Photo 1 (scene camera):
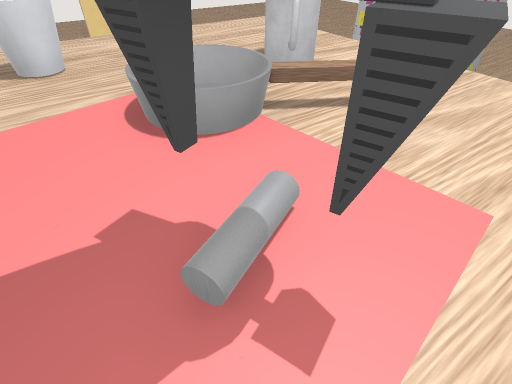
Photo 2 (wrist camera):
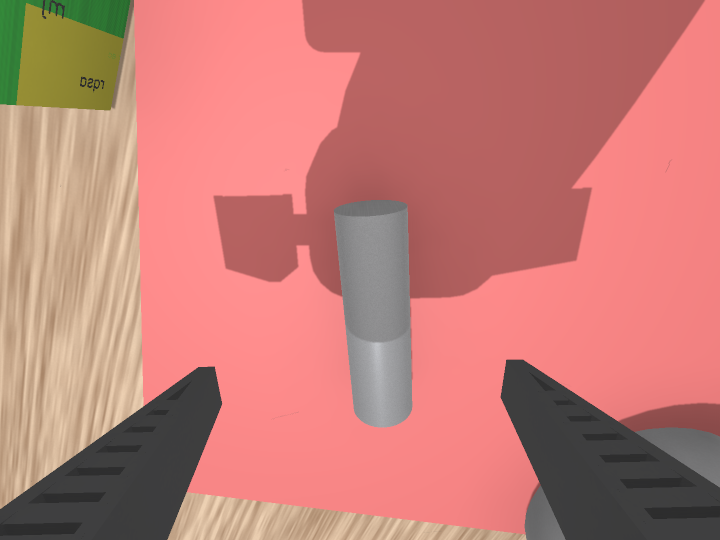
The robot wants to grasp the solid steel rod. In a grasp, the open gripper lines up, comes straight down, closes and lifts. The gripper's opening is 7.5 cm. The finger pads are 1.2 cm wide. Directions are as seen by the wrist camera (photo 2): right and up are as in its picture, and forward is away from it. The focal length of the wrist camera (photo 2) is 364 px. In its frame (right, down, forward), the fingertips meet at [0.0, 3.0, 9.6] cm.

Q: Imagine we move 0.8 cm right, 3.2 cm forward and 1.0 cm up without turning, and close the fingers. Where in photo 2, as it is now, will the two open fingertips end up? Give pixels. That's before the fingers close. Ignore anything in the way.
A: [277, 329] and [491, 324]

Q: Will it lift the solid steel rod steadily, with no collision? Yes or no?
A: No

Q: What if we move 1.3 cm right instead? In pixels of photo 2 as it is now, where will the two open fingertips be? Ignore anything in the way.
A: [268, 385] and [552, 378]

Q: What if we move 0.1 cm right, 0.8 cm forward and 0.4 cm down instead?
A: [232, 388] and [494, 382]

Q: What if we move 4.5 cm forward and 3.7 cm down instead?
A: [263, 443] and [456, 438]
